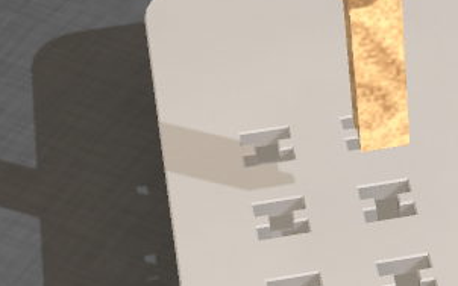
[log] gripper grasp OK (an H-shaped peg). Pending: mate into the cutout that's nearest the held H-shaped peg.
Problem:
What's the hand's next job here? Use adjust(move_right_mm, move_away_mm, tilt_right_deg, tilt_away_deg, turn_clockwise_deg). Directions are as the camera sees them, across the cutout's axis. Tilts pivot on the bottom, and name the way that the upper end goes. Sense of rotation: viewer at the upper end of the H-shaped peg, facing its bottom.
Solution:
adjust(0.1, -0.3, 0, 0, 0)
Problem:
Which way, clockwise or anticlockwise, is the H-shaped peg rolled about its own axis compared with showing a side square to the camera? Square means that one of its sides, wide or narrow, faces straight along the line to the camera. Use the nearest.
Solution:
Anticlockwise
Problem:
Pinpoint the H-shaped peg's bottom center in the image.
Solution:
(381, 133)
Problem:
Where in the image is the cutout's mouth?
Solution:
(386, 200)
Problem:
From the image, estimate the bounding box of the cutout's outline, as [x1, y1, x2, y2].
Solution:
[358, 180, 414, 220]
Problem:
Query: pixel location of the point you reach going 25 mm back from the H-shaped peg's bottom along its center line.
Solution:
(373, 19)
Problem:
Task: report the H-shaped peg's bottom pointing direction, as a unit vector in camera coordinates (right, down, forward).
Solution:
[0.03, 0.69, 0.73]
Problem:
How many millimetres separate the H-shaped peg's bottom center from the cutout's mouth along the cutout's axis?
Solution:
16.0 mm
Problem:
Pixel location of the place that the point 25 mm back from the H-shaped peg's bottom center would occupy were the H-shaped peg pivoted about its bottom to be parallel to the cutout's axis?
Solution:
(373, 19)
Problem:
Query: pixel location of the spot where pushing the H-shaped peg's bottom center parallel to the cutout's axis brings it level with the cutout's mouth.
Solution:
(385, 199)
